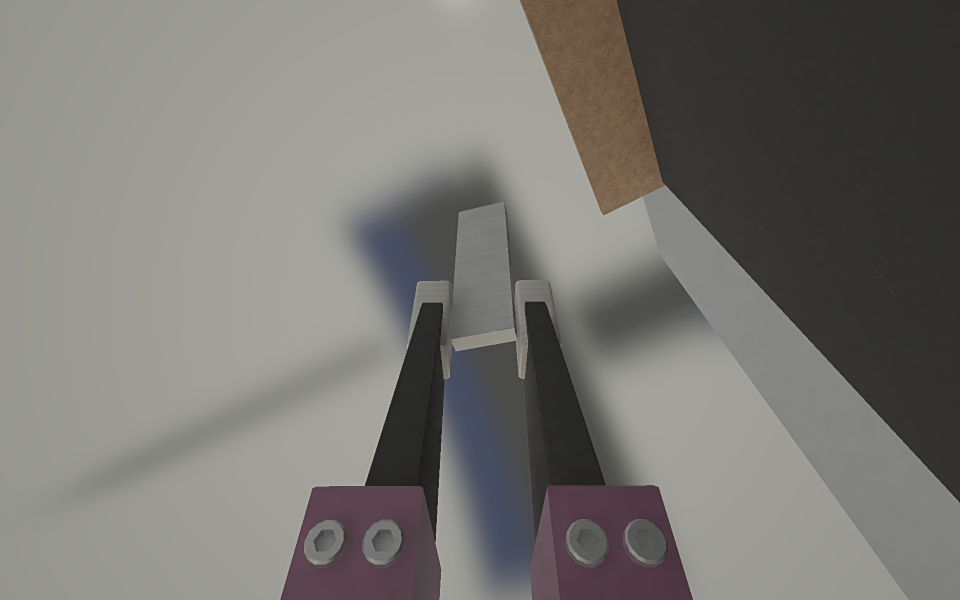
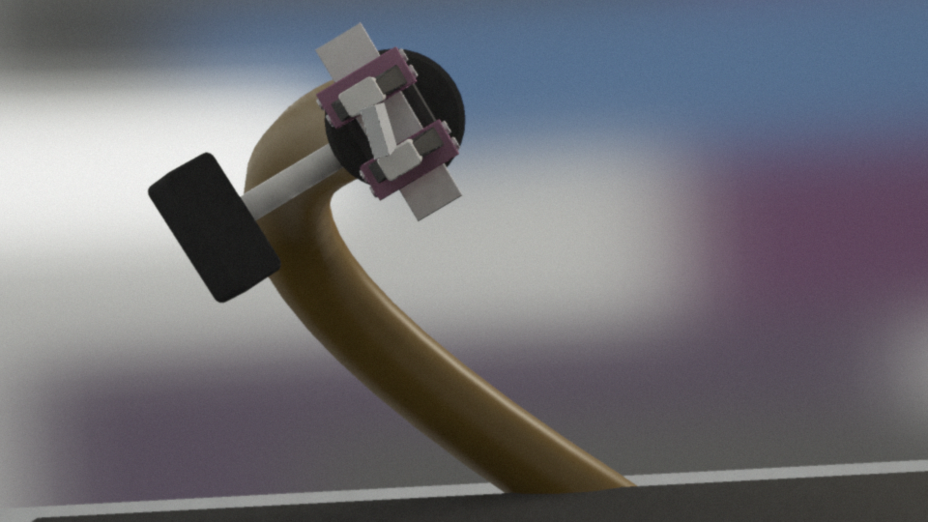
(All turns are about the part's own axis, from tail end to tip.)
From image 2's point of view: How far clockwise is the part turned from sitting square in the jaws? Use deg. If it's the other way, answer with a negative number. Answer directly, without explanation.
15
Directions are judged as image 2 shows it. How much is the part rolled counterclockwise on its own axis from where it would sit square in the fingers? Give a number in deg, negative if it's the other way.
-15
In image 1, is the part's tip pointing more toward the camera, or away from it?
Away
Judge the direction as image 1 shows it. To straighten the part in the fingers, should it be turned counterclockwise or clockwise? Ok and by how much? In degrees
Clockwise, 15°
